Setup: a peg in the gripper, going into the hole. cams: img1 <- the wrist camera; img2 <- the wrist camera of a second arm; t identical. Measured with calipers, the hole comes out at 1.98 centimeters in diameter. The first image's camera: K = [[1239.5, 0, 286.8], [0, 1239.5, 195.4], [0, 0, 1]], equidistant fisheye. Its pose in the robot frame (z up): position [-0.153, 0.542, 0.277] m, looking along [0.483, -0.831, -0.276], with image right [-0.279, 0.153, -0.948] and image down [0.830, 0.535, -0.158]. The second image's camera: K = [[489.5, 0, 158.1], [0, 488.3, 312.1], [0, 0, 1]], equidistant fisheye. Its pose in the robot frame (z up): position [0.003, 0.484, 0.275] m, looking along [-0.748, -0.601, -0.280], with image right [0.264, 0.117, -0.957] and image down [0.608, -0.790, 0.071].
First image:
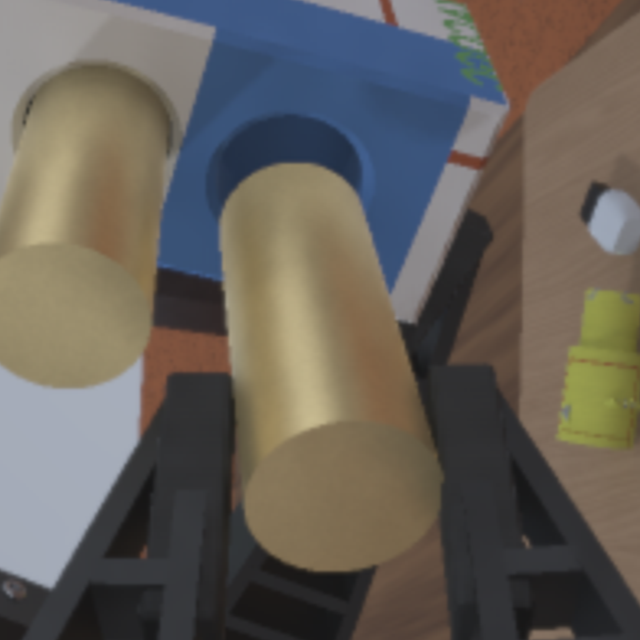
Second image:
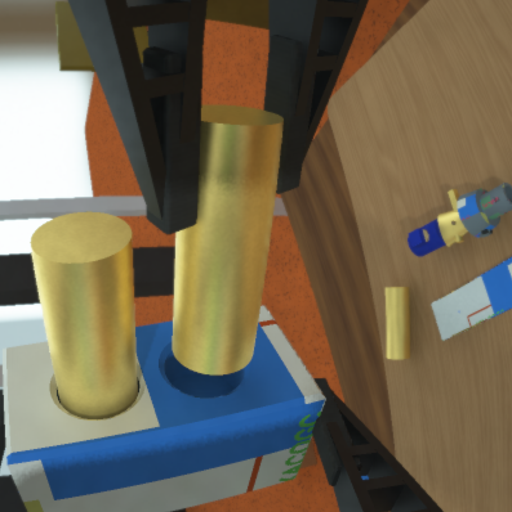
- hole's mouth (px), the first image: (290, 185)
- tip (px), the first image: (292, 228)
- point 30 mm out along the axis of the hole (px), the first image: (300, 321)
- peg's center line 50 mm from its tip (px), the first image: (341, 479)
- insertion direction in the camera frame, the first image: [-0.04, -0.51, 0.86]
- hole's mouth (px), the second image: (205, 363)
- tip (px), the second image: (212, 348)
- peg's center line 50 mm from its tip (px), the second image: (230, 130)
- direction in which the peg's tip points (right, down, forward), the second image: [-0.01, 0.83, 0.56]
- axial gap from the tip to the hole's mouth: 6.9 mm
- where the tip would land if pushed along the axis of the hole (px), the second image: (210, 368)
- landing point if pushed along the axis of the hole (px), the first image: (290, 200)
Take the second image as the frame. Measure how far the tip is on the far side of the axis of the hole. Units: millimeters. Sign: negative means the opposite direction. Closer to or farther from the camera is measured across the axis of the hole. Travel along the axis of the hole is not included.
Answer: -1.7
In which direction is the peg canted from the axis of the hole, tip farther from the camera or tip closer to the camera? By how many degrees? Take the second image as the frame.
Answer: closer, 4.7°
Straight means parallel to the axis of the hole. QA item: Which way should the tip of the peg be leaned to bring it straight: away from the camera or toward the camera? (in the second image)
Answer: The tip should be leaned 4.7° away from the camera.
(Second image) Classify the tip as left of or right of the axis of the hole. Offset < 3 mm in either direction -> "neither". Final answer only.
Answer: neither
